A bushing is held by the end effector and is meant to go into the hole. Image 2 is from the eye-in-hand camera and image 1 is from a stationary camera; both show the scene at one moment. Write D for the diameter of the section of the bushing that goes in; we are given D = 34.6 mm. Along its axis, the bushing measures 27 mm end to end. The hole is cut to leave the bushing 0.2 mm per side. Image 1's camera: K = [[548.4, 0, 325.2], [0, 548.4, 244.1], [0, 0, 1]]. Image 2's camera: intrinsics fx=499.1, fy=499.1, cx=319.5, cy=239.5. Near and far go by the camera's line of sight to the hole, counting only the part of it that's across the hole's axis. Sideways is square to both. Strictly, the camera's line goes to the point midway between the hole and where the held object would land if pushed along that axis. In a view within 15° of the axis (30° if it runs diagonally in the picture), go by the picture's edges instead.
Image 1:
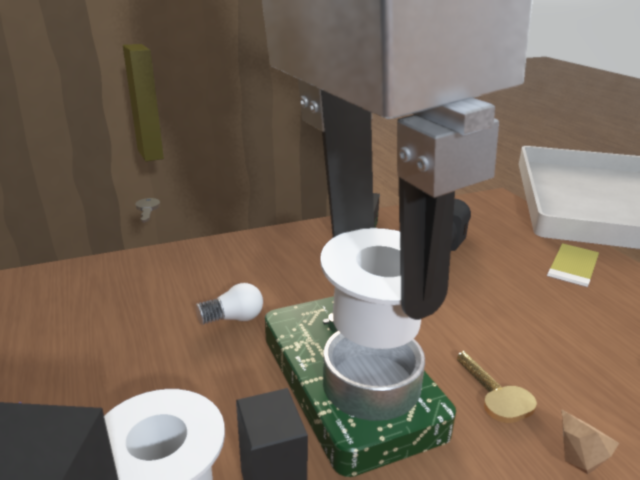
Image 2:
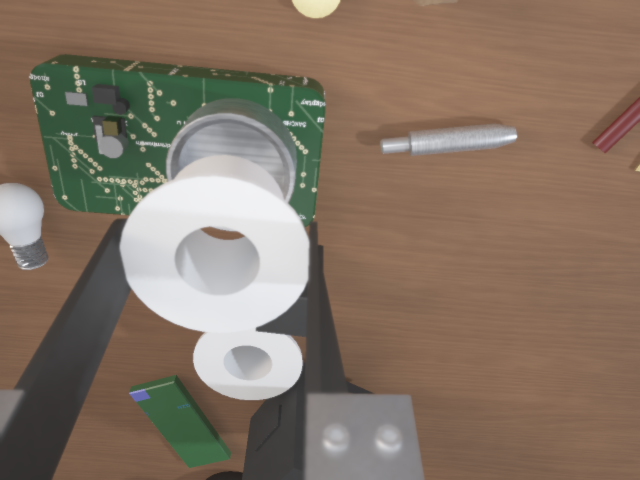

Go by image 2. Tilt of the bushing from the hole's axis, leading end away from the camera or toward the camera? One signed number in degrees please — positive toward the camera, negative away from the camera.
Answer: -2
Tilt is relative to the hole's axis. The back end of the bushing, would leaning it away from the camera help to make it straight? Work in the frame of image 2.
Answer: Yes
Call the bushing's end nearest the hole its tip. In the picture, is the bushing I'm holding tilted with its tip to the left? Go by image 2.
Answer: Yes
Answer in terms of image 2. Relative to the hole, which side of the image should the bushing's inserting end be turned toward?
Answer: Right
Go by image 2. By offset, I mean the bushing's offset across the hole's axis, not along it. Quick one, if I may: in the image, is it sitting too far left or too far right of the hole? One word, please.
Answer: right
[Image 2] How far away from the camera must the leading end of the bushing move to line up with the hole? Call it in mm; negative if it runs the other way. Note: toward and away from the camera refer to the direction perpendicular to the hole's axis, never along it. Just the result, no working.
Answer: -1
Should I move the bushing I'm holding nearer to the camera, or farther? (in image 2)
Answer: I should move it nearer.
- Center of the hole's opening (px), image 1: (374, 353)
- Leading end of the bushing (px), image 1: (375, 318)
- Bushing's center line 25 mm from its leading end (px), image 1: (383, 266)
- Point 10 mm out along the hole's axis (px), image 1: (375, 334)
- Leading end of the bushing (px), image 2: (226, 209)
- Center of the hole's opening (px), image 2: (230, 176)
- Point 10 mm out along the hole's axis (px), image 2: (225, 190)
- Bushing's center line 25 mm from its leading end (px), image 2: (218, 256)
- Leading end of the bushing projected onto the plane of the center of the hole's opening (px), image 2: (235, 181)
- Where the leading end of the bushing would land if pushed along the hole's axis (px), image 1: (372, 356)
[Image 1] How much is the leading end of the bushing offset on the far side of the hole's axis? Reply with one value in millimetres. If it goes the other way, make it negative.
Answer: -2
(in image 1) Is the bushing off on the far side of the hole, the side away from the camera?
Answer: No
